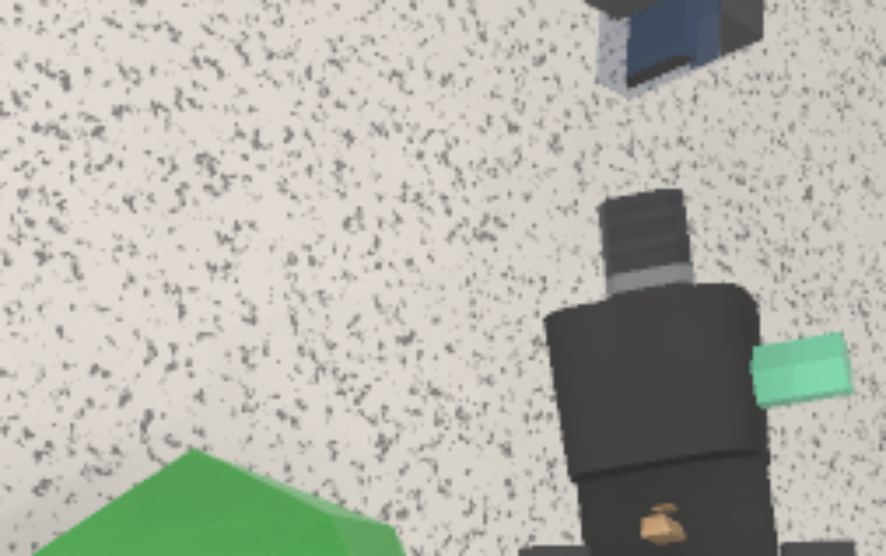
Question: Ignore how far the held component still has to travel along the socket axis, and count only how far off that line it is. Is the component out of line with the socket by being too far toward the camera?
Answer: No

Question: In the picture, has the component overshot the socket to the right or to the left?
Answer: It has overshot to the left.

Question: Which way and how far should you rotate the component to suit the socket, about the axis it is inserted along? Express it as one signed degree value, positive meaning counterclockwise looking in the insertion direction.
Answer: +27.6°

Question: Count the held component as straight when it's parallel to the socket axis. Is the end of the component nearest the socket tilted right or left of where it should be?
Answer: left

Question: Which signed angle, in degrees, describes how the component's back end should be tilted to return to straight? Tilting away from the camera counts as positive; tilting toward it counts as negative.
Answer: -9.3°
